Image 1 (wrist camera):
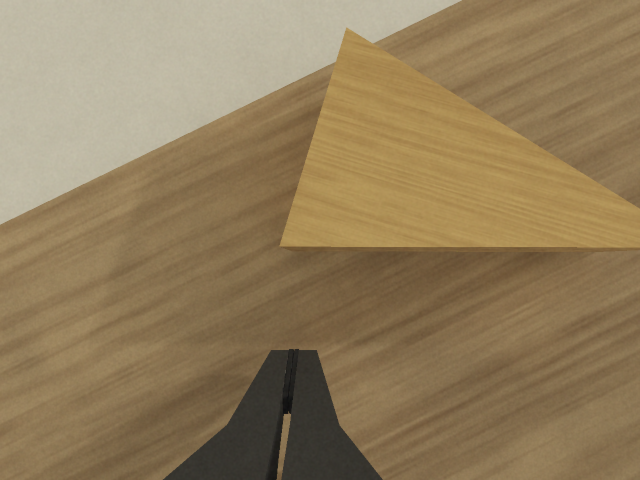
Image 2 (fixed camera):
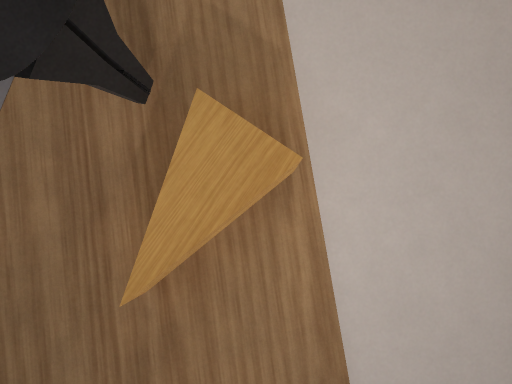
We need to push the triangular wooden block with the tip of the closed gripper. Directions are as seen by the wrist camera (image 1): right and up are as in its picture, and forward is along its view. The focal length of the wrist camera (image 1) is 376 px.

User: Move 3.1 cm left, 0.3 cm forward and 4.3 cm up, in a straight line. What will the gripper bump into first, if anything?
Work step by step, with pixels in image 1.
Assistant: Path of the gripper's tip: [294, 356] to [201, 222]
Height above the table: 1.2 cm to 1.2 cm
Nothing is in the way.
Answer: Nothing

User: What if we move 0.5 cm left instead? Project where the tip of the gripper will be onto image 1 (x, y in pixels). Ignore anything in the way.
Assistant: [280, 356]

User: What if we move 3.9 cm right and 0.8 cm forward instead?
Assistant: [410, 348]
